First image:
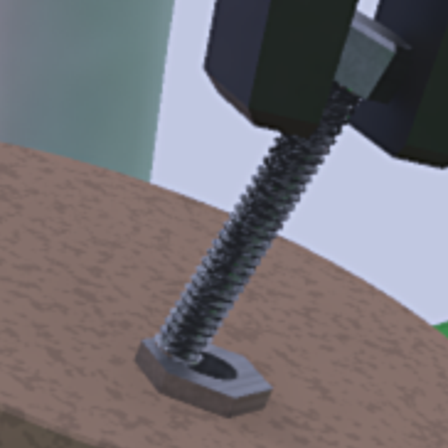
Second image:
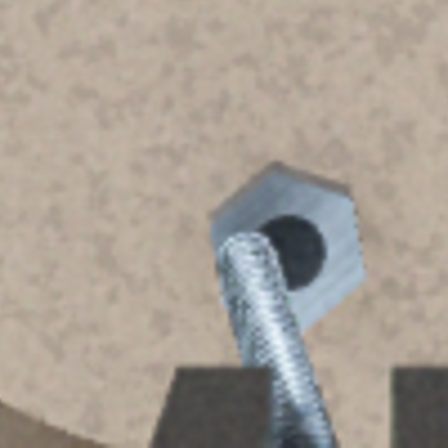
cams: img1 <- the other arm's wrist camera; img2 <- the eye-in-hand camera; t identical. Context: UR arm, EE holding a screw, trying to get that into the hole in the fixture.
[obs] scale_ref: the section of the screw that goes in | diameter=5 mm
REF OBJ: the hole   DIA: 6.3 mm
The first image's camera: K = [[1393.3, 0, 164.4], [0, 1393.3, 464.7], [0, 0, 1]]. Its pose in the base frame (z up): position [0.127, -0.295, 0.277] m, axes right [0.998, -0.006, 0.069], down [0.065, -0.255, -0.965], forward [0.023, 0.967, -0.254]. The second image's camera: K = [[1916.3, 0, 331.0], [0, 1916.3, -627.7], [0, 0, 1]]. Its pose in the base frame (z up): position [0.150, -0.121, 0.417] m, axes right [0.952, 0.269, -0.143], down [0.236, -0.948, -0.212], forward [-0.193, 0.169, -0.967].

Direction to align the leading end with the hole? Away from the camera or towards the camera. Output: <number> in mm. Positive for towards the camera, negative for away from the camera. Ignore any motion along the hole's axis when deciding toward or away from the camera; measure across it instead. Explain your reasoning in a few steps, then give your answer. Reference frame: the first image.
The first image: leading end at (175, 351), hole at (207, 364)
The second image: leading end at (244, 258), hole at (287, 253)
Let g be the gap along the axis, d the offset away from the first image's camera, and s the offset to the right in the first image
s ≈ -3.3 mm
In the first image it looks 0.1 mm out along the axis: 0.94 g + 0.34 d = 0.1
In the second image it looks 0.1 mm out along the axis: 0.45 g - 0.8 d + 0.39 s = 0.1
Solving: g = 0.6 mm, d = -1.4 mm
Answer: -1.4
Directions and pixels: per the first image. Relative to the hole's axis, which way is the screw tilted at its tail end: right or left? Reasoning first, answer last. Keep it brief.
Leading end at (175, 351)
30 mm back along its center line: (346, 73)
If it were straight, that would be at (289, 43)
The difference has a component of 63.4 px right
At about 11.62 px/mm, that's 63.4 / 11.62 = 5.5 mm
Its tail end leans asin(5.5 / 30) = 11° that way, so its leading end points left
Answer: right
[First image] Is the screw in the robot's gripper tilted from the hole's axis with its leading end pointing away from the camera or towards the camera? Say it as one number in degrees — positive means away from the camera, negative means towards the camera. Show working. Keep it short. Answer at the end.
If it were straight, the screw would be seen about 70° from end-on
It's seen about 69° from end-on
Its tail end leans 70 - 69 = 1° towards the camera, so its leading end points away from the camera
Answer: 1
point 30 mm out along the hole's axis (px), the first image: (323, 61)
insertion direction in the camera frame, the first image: [-0.33, 0.85, 0.41]
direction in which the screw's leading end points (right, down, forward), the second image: [-0.22, -0.13, 0.97]
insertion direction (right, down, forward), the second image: [-0.06, -0.04, 1.00]
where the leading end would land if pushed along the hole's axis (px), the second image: (244, 255)
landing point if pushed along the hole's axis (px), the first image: (173, 356)
